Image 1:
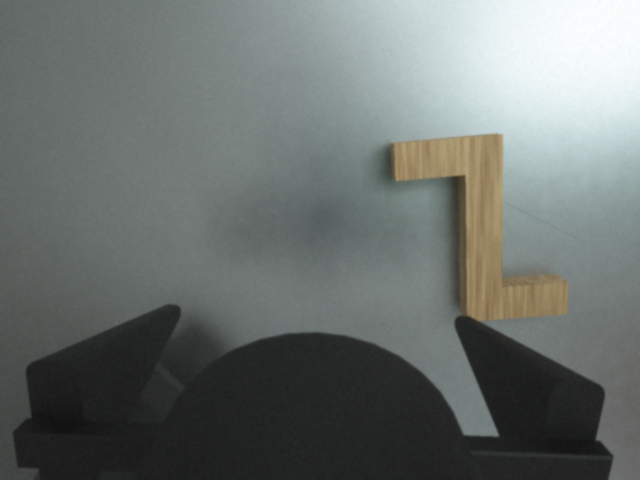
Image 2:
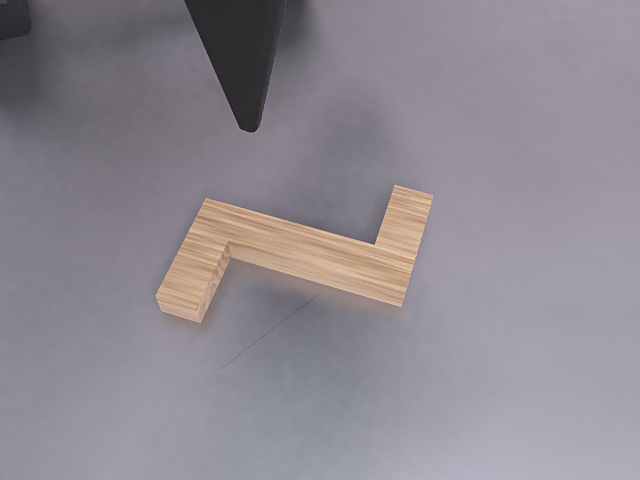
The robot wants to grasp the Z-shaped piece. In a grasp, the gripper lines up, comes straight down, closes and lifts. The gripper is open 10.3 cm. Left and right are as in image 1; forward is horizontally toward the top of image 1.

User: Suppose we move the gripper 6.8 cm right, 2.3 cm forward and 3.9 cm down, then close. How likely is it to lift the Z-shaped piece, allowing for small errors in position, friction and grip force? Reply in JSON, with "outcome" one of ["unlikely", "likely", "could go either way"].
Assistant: {"outcome": "likely"}
